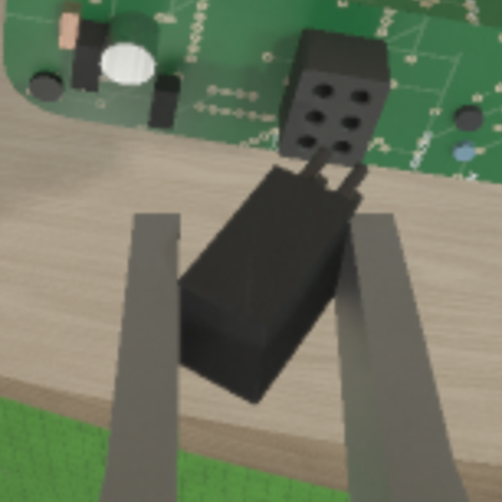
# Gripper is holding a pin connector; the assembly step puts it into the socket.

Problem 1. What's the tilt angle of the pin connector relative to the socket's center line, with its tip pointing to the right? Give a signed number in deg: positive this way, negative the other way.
28
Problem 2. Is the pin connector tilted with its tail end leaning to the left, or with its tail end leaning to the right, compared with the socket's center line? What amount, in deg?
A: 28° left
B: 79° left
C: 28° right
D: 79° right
A
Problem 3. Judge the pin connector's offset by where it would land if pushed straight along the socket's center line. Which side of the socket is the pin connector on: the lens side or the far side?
the lens side
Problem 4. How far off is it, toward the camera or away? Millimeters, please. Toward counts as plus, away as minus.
+2 mm
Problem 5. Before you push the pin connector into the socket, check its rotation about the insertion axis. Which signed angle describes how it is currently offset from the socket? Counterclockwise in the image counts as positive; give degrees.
+8°
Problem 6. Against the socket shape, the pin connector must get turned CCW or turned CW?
CW
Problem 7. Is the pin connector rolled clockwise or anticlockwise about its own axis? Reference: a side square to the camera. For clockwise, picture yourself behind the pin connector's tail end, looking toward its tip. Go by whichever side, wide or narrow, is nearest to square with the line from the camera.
Anticlockwise
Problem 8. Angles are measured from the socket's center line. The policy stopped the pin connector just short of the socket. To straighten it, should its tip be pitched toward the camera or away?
Its tip should be pitched toward the camera.
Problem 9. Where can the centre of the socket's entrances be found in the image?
[332, 121]
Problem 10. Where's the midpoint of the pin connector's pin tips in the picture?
[338, 188]
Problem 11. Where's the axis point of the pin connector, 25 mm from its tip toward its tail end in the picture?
[236, 323]
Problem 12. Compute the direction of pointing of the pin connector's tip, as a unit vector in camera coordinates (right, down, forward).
[0.54, -0.52, 0.66]
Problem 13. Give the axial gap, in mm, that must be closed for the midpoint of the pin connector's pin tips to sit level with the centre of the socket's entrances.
14 mm
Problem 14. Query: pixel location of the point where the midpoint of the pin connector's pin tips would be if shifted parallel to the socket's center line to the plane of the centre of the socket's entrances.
[336, 110]
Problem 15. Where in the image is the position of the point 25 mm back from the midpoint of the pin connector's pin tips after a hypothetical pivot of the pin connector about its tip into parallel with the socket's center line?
[341, 354]
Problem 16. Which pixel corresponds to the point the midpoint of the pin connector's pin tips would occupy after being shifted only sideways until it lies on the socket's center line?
[334, 198]
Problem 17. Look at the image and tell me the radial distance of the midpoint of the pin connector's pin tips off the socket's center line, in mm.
2 mm
